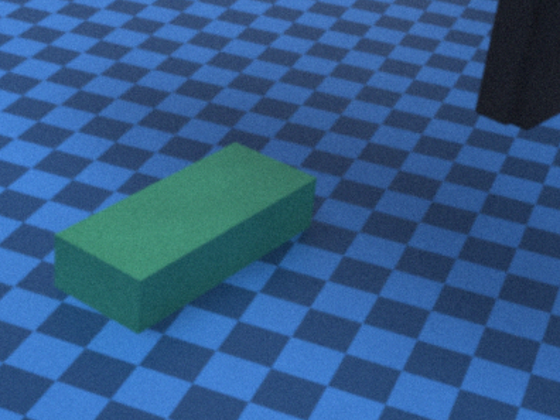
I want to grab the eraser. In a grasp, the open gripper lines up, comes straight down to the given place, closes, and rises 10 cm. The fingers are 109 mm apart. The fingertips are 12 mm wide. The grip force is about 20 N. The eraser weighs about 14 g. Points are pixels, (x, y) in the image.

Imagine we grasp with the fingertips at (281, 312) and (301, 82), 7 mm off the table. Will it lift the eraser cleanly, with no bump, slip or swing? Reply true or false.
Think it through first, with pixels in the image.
Way in: clear.
The fingers overlap it by 6 mm from their tips.
They meet a corner or a slope.
That's too steep for friction to hold.
Answer: false
